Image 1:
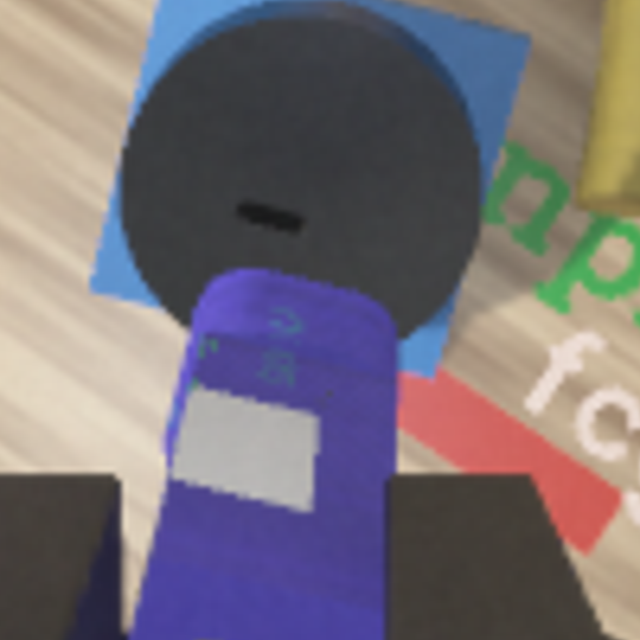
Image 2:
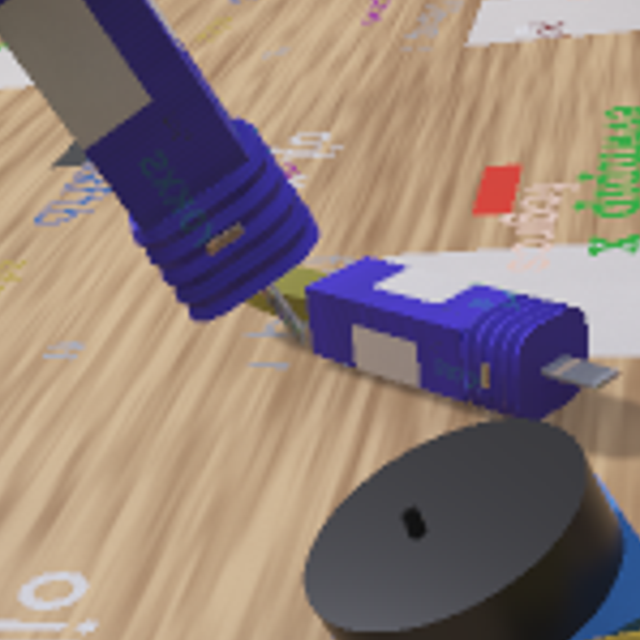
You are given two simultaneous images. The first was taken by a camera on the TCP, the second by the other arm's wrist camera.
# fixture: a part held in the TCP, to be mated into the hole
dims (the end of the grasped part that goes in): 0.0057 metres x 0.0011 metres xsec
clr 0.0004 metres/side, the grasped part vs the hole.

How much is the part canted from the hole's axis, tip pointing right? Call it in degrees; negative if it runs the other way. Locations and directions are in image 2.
+3.3
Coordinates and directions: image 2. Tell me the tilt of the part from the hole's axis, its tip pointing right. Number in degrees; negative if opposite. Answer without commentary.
+3.3
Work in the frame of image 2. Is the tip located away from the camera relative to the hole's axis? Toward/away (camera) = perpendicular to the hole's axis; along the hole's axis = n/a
No
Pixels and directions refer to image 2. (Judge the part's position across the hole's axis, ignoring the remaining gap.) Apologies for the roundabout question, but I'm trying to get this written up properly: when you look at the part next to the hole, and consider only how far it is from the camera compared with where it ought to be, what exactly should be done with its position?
Move it farther from the camera
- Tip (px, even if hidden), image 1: [293, 323]
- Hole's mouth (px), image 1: [271, 218]
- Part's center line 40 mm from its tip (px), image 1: [263, 566]
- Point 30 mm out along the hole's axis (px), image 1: [248, 319]
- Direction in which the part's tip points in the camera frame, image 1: [0.00, -0.31, 0.95]
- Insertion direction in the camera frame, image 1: [0.01, -0.26, 0.97]
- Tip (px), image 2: [299, 333]
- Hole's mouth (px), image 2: [413, 523]
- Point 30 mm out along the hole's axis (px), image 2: [286, 312]
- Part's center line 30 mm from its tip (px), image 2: [125, 83]
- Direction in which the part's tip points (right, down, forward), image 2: [0.55, 0.64, 0.54]
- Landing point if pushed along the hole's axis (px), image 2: [422, 537]
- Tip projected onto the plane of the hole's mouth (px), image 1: [308, 225]
